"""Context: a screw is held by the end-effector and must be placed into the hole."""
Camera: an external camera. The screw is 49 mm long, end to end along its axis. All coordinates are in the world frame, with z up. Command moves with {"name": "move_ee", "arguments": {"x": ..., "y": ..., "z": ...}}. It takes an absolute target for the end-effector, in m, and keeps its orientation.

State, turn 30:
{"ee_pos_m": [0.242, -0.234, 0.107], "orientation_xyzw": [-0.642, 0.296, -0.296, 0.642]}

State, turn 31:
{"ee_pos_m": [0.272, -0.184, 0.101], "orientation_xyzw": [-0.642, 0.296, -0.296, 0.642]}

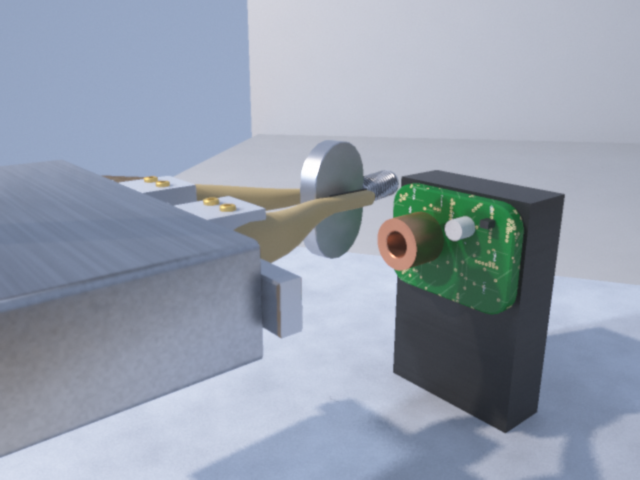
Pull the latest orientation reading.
[-0.642, 0.296, -0.296, 0.642]
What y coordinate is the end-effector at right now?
-0.184 m
